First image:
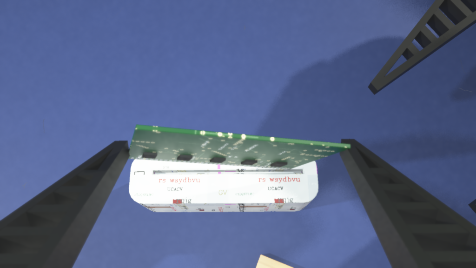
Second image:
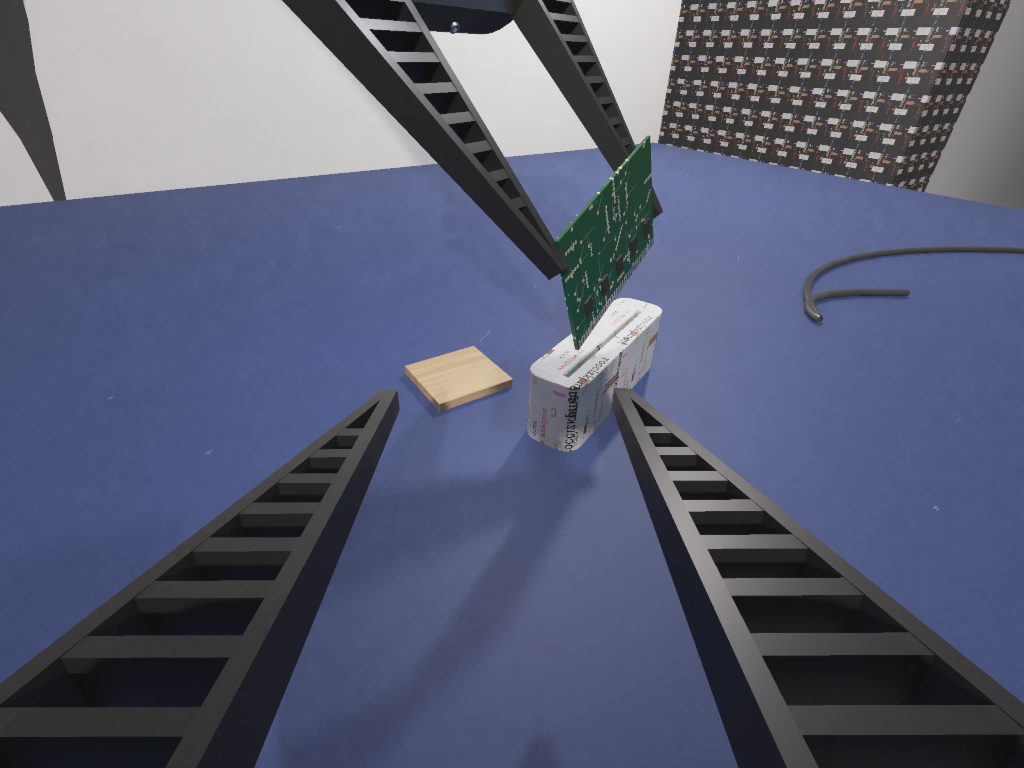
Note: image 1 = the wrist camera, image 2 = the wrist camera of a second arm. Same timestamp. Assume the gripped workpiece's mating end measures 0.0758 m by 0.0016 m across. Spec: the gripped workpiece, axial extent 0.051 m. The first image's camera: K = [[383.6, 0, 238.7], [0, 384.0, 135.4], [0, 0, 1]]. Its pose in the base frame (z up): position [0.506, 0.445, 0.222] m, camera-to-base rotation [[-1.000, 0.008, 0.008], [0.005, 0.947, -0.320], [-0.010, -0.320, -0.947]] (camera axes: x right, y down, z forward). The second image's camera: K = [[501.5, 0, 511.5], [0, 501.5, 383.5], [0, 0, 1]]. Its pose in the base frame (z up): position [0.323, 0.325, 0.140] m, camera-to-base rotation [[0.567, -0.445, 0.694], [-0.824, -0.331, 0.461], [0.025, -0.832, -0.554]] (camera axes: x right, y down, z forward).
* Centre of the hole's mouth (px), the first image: [227, 171]
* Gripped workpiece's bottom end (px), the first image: [213, 162]
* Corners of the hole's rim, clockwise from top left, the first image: [154, 169], [300, 168], [300, 172], [154, 173]
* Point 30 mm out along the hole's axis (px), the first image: [224, 155]
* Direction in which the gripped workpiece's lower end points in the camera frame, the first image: [-0.32, 0.23, 0.92]
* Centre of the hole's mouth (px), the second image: [607, 339]
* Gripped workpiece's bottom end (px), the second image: [617, 292]
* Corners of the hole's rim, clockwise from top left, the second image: [565, 373], [637, 310], [641, 311], [570, 375]
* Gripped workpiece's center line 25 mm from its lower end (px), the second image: [612, 243]
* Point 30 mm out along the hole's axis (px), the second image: [617, 276]
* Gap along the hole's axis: 2.0 cm
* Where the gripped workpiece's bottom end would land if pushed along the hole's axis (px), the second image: [611, 334]
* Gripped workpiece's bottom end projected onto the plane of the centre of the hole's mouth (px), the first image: [216, 173]

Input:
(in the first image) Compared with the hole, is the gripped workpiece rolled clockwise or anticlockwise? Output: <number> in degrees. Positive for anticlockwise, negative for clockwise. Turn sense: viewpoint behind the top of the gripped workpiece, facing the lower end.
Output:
0

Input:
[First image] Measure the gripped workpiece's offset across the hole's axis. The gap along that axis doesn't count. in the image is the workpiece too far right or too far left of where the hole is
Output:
too far left

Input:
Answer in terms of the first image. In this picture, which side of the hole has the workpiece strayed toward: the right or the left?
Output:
It has strayed toward the left.

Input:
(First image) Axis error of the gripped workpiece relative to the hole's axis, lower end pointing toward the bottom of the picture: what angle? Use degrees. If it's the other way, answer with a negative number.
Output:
-4

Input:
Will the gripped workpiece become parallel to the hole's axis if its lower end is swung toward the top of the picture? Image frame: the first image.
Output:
No

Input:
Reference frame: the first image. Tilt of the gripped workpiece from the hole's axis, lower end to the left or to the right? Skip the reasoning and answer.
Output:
Left

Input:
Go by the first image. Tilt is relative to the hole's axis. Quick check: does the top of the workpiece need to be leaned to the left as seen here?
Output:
Yes.

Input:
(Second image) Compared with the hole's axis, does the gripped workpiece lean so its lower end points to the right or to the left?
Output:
Right

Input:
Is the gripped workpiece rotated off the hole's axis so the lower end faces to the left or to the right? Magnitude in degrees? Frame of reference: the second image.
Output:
Right, 11°

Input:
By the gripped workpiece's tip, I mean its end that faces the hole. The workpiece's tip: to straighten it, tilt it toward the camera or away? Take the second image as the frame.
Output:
Toward, by 17°.

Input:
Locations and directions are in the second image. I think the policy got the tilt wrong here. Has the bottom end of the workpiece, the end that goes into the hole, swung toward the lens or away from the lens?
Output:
away
